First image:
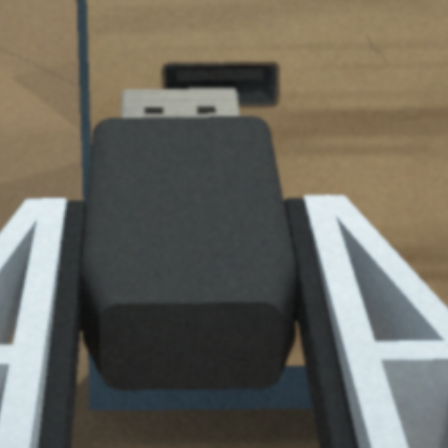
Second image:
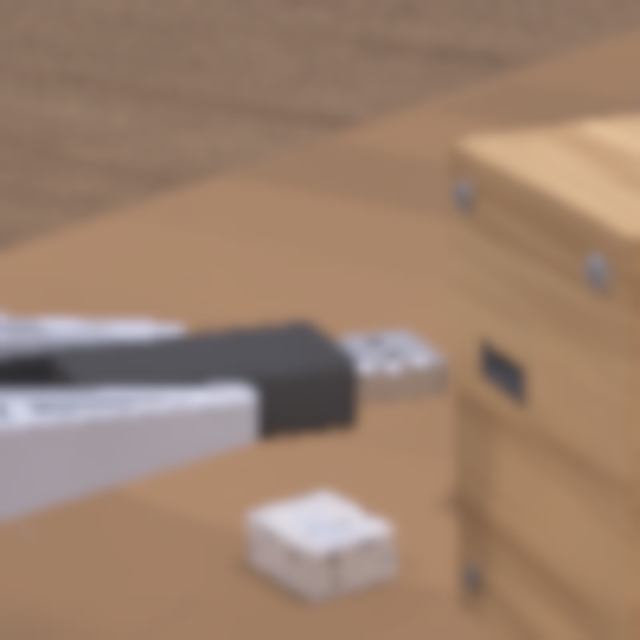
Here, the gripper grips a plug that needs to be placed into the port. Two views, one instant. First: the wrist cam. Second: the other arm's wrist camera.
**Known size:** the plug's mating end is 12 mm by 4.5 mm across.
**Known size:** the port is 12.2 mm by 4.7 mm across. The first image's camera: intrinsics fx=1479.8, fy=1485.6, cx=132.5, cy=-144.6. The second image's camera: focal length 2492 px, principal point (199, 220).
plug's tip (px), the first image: (179, 108)
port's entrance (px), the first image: (220, 85)
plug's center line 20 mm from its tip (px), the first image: (183, 196)
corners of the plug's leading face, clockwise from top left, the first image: (121, 89), (236, 87), (236, 127), (122, 129)
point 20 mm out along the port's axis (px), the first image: (229, 173)
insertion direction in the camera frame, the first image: [0.01, -0.28, 0.96]
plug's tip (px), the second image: (426, 362)
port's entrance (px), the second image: (503, 373)
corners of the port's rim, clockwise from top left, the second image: (481, 339), (526, 370), (526, 408), (481, 376)
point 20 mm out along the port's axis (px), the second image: (347, 398)
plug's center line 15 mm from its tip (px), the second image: (309, 376)
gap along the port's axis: 8 mm
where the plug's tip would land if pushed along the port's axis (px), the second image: (486, 352)
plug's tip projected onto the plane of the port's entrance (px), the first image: (177, 76)
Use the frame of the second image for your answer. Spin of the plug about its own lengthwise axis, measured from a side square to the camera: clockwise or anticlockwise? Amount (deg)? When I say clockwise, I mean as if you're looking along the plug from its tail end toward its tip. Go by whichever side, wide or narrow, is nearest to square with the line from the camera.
Can't tell exactly from this view: somewhere between 29.0 degrees clockwise and 1.0 degrees anticlockwise. A closer look or another angle would help.
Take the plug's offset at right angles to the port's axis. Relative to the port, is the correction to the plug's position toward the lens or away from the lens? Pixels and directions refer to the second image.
Toward the lens
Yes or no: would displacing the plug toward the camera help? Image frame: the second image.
Yes
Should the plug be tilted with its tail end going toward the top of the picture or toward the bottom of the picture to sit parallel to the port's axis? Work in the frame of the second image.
down
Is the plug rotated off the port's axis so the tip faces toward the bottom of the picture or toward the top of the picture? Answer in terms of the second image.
down
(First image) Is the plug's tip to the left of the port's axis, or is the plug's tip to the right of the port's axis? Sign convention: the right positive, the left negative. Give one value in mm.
-5
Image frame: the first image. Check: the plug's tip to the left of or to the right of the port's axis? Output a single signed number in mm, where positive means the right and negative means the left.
-5
